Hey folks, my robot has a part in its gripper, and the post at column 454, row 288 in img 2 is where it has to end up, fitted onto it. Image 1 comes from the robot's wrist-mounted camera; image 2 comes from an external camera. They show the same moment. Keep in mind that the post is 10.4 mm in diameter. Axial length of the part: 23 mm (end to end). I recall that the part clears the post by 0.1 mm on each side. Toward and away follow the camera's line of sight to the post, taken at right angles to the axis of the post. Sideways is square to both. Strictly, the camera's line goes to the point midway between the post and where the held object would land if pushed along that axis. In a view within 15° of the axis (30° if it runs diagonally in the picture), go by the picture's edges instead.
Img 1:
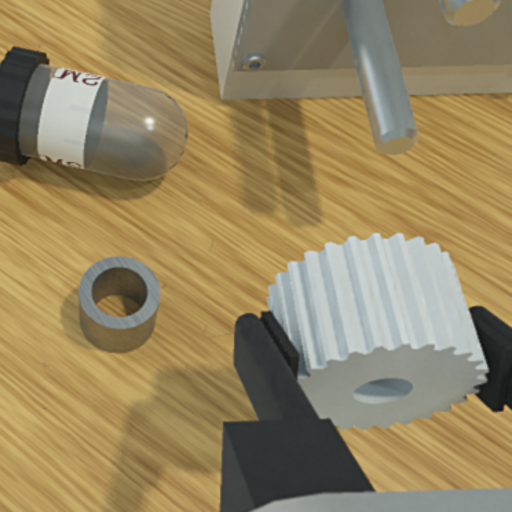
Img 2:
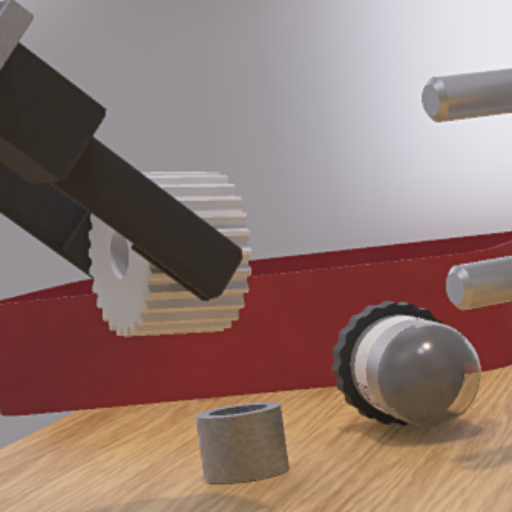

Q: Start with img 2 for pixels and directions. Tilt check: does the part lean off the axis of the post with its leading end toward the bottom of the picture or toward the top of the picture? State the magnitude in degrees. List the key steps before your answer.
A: Leading end at (216, 251)
20 mm back along its center line: (133, 254)
If it were straight, that would be at (134, 264)
The difference has a component of 10.3 px toward the top of the picture
At about 4.57 px/mm, that's 10.3 / 4.57 = 2.3 mm
Its tail end leans asin(2.3 / 20) = 7° that way, so its leading end points toward the bottom of the picture
Answer: 7° down
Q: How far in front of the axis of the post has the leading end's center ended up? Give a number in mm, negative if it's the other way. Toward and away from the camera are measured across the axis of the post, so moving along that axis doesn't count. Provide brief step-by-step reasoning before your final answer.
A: Img 2: leading end at (216, 251), post at (454, 288)
Img 1: leading end at (357, 287), post at (398, 146)
Let g be the gap along the axis, d the offset away from img 2's camera, and s the offset downward in img 2
s ≈ -17.3 mm
In img 2 it looks 51.1 mm out along the axis: 0.85 g + 0.53 d + 0.01 s = 51.1
In img 1 it looks -13.7 mm across the axis (right is positive): -0.92 d - 0.38 s = -13.7
Solving: g = 46.6 mm, d = 22.0 mm
Answer: -22.0
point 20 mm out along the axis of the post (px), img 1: (415, 214)
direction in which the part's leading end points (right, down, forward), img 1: [0.00, -0.83, 0.55]
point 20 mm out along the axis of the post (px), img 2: (379, 302)
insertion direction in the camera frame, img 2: [0.82, -0.16, 0.54]
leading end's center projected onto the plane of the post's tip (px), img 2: (393, 223)
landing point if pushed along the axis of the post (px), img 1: (320, 106)
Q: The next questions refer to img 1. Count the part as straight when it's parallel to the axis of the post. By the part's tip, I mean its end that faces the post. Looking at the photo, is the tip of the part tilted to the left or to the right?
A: To the left.
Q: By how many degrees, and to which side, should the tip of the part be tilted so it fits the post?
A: 2° to the right
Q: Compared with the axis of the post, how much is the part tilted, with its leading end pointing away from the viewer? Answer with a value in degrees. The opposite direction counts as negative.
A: 6
